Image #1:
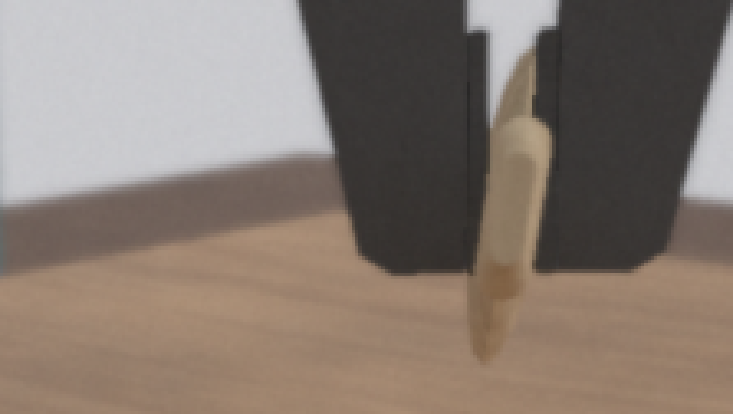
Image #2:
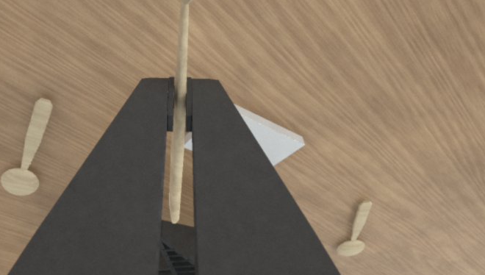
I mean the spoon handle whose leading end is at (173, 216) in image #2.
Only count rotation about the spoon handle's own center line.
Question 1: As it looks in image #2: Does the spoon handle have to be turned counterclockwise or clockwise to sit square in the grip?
clockwise
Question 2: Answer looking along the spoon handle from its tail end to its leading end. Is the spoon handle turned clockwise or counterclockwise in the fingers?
counterclockwise
